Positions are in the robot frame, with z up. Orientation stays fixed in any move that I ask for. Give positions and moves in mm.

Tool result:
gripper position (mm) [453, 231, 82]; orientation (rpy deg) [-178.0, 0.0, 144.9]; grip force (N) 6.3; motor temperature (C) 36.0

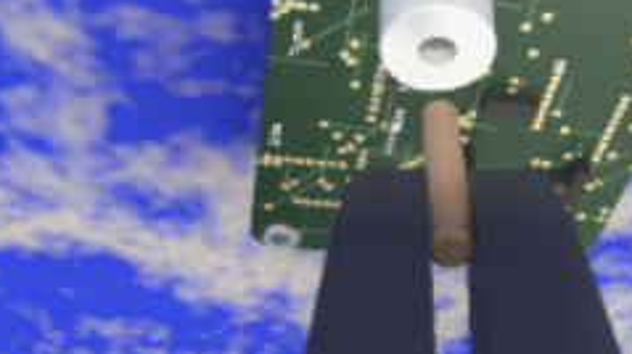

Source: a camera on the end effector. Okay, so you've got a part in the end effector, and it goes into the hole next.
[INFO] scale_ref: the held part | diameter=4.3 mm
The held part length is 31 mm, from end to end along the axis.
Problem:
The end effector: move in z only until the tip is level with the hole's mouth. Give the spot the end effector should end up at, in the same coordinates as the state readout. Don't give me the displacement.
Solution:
[453, 231, 72]
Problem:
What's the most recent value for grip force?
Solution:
6.3 N
